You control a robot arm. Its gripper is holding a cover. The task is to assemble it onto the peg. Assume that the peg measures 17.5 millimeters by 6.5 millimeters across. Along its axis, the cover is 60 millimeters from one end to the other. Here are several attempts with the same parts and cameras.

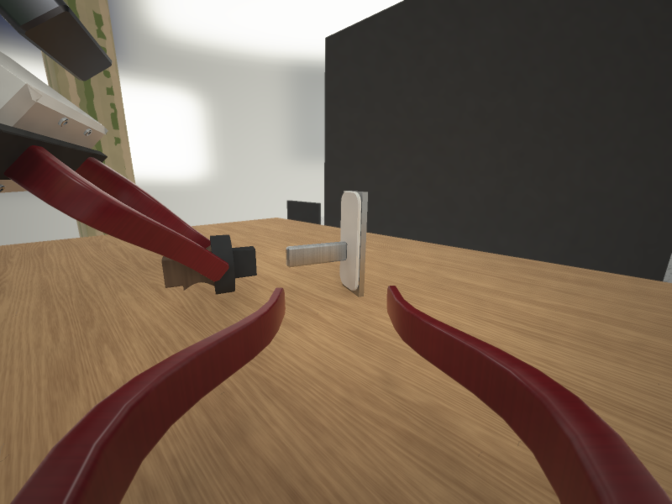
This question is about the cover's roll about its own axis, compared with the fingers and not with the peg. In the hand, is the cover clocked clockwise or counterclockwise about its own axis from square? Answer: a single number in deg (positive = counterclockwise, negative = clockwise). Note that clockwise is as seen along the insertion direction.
0.0
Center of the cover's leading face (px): [255, 260]
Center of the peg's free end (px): [286, 257]
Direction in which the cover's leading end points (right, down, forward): [0.90, -0.09, 0.43]

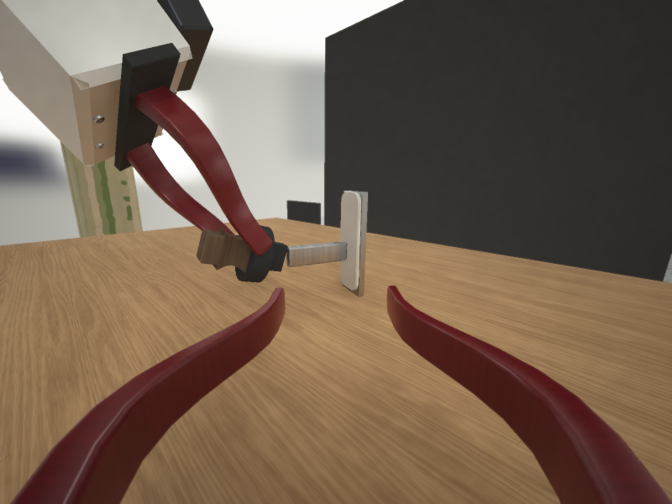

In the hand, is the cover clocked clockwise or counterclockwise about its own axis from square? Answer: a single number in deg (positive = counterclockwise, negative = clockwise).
-22.6
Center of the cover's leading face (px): [281, 257]
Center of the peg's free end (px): [286, 257]
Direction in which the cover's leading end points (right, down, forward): [0.76, 0.16, 0.63]

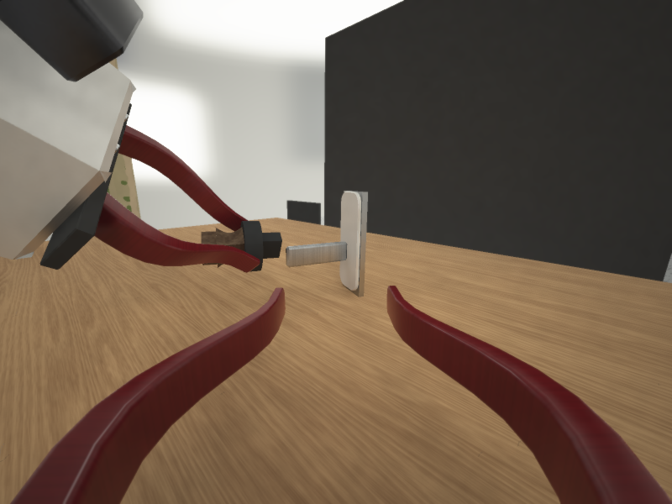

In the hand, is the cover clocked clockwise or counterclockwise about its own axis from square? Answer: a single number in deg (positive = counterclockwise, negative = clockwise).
0.0
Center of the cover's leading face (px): [279, 245]
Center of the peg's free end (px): [286, 257]
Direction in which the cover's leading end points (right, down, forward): [0.91, -0.04, 0.41]

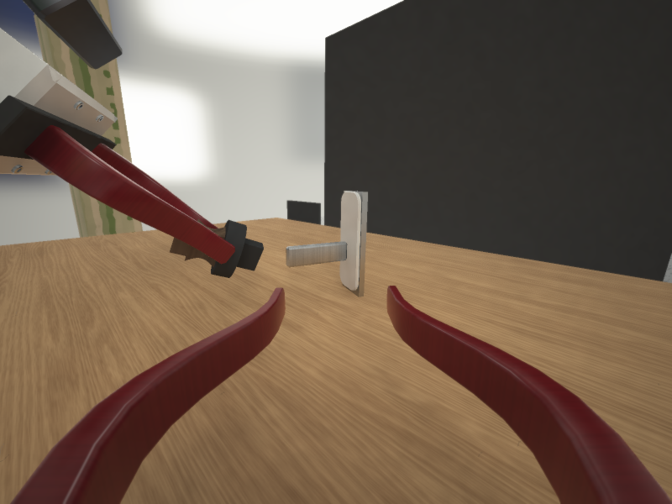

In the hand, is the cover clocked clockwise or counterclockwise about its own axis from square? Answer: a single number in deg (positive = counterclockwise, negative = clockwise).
-14.5
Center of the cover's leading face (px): [258, 257]
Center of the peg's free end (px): [286, 257]
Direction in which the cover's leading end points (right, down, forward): [0.84, 0.28, 0.47]

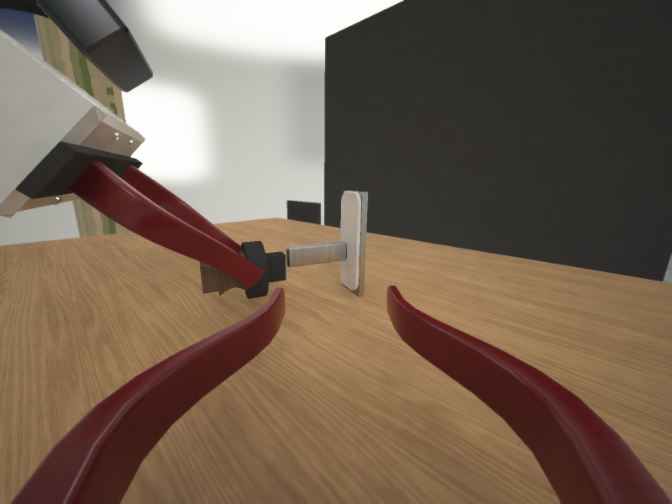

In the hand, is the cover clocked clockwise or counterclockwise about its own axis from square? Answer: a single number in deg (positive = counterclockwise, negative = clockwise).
0.0
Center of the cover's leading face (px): [284, 265]
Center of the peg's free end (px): [286, 257]
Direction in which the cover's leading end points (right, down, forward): [0.89, -0.10, 0.45]

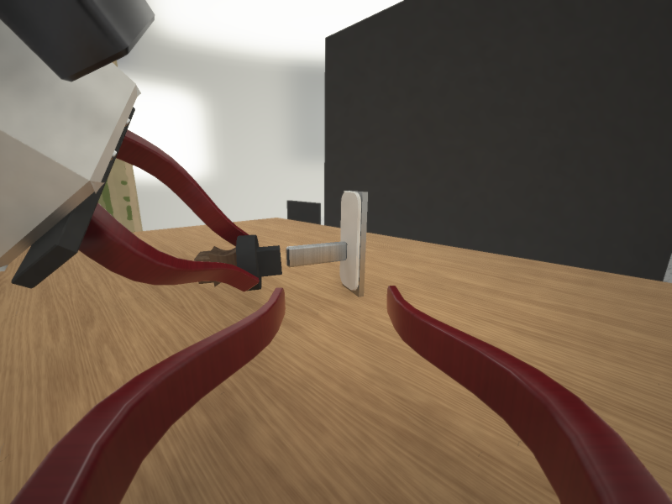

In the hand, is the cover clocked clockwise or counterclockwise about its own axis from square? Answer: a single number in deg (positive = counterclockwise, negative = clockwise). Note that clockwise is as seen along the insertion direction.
28.5
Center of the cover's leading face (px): [280, 259]
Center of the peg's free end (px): [286, 257]
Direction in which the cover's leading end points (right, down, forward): [0.98, -0.08, 0.19]
